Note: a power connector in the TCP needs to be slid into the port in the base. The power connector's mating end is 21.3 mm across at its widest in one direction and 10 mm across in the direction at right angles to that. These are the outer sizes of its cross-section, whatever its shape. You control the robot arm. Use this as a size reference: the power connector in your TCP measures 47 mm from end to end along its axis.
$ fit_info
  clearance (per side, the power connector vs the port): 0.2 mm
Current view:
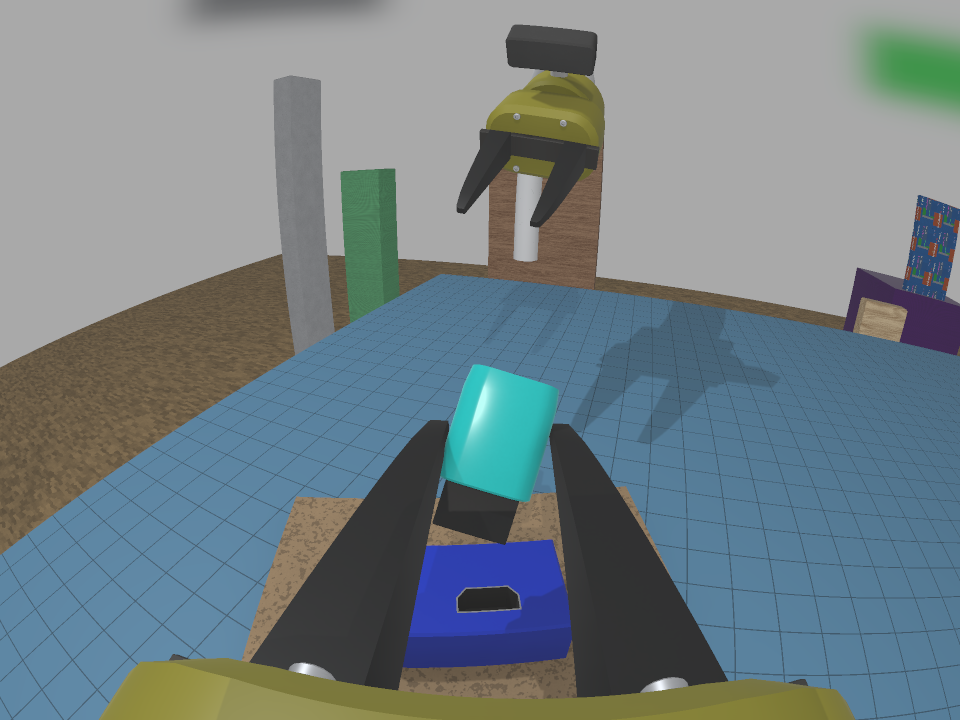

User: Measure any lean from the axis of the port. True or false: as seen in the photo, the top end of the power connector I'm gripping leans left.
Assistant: False
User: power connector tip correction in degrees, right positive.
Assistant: 16
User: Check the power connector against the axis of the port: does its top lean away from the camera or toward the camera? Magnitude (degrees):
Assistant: away, 36 degrees
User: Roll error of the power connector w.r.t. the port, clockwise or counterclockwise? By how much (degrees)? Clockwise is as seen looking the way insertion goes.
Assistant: clockwise, 8 degrees
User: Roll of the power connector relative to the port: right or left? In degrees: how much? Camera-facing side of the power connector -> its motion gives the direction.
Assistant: left, 8 degrees
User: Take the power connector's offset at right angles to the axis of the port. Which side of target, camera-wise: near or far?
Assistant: Near.
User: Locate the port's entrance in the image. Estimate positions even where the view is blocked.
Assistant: (488, 599)
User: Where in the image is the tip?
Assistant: (468, 531)
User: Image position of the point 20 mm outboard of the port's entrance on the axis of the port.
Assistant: (489, 564)
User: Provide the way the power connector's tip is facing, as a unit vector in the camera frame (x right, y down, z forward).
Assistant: [-0.29, 0.94, -0.19]
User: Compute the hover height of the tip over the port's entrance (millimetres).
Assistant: 42.6 mm
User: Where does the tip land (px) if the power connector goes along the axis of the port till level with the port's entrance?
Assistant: (469, 613)
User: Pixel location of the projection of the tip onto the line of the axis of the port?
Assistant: (491, 516)
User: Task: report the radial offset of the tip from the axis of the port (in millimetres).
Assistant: 9.4 mm
